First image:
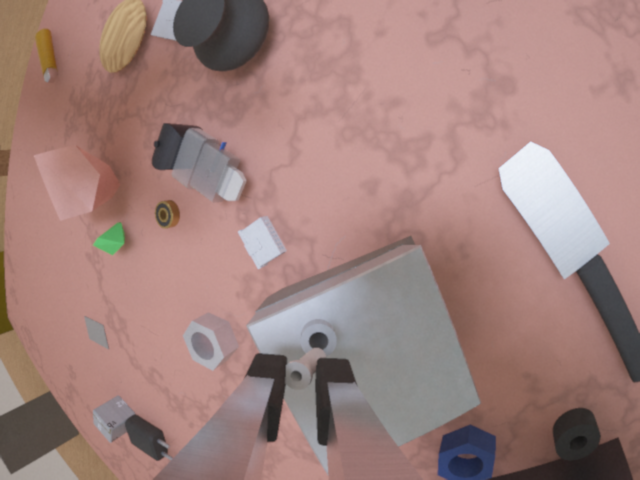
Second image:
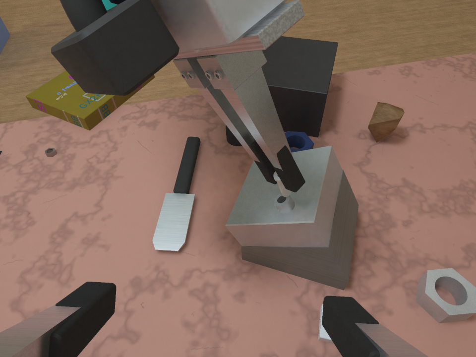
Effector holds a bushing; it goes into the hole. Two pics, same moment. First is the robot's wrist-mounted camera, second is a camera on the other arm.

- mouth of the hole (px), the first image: (318, 341)
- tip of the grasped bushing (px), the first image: (316, 356)
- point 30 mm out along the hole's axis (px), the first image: (321, 372)
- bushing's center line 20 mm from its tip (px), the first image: (296, 375)
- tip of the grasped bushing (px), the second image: (286, 192)
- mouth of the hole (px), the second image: (281, 199)
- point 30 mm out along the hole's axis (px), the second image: (261, 167)
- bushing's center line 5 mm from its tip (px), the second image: (284, 188)
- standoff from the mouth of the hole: 1 mm
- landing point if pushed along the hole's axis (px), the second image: (286, 193)
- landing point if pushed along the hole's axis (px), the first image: (316, 355)

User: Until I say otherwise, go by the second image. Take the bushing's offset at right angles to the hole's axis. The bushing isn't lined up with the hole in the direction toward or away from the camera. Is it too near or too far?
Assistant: Too far

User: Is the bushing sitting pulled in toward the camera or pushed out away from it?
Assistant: Pushed out away from the camera, 2 mm.

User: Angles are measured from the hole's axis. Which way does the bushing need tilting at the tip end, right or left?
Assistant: Right

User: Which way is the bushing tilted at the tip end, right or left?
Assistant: Left

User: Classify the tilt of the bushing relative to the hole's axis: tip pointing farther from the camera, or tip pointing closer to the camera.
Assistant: farther

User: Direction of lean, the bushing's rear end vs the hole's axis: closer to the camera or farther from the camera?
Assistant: closer

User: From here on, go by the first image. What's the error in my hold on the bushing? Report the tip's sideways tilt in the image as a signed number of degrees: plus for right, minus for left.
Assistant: 17°

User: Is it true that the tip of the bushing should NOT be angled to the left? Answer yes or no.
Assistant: no
